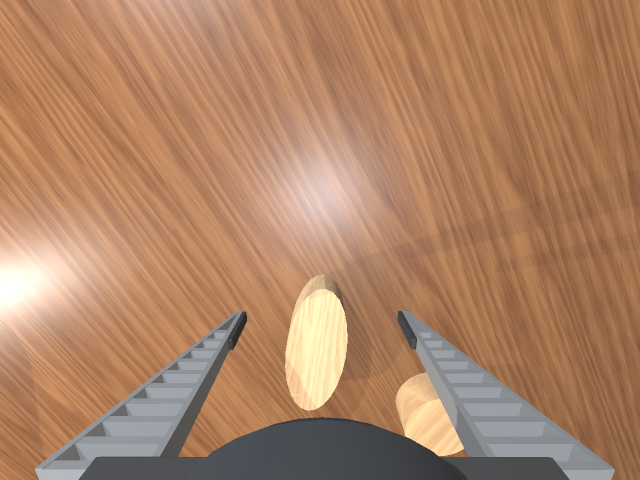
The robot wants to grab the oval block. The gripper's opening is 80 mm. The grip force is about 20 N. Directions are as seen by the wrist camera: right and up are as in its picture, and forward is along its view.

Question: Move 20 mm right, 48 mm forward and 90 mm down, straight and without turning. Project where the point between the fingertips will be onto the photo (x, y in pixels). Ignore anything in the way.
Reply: [349, 422]

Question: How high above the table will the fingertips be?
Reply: 8 mm

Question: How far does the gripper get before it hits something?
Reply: About 71 mm

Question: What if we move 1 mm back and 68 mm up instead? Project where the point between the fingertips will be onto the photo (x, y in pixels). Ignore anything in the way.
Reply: [322, 188]
